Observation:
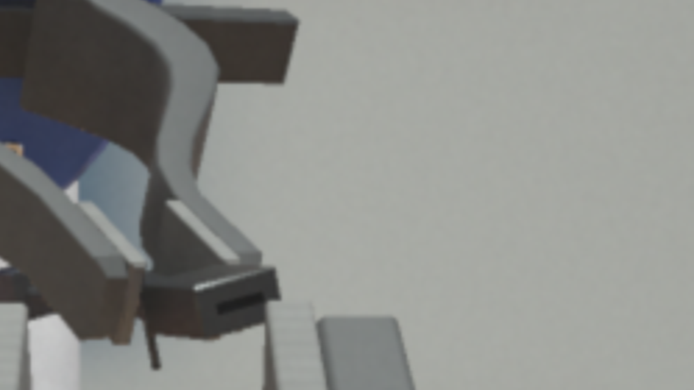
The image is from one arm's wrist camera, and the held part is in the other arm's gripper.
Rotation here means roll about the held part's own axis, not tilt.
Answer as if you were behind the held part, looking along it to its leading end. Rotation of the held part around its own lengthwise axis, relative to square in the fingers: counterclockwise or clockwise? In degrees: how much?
11° clockwise
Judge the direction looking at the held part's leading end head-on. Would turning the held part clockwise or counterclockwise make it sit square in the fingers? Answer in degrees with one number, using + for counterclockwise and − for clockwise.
-11
